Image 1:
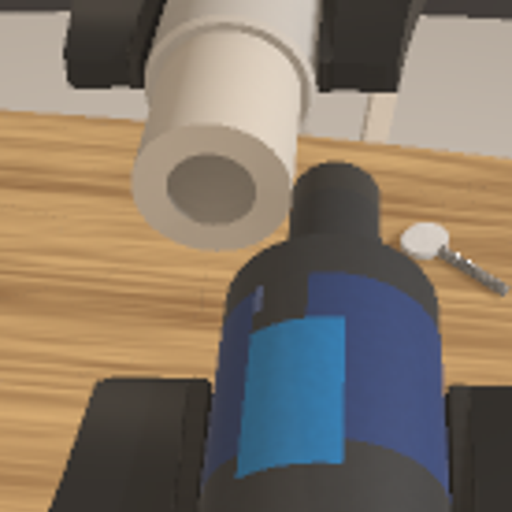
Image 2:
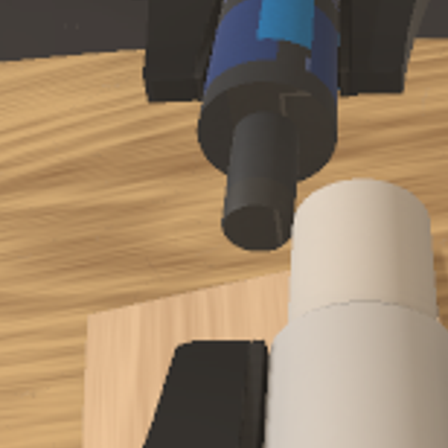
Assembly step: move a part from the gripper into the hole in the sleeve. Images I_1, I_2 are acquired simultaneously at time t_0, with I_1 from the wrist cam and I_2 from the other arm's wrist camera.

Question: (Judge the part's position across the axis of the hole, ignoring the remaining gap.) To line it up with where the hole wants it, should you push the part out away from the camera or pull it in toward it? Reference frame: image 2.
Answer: Pull in
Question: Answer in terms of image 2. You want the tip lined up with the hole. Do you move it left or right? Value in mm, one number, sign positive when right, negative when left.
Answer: 11
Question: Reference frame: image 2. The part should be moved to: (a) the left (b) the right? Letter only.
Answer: b
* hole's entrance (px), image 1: [211, 190]
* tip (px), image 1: [336, 195]
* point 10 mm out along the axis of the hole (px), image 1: [197, 268]
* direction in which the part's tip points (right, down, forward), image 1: [0.02, -0.72, 0.70]
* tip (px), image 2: [257, 229]
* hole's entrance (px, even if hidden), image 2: [361, 227]
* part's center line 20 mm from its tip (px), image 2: [270, 106]
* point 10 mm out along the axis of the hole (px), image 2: [360, 161]
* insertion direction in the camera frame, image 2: [0.01, 0.79, -0.61]
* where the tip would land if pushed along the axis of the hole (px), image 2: [257, 230]
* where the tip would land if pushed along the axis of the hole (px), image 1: [336, 193]
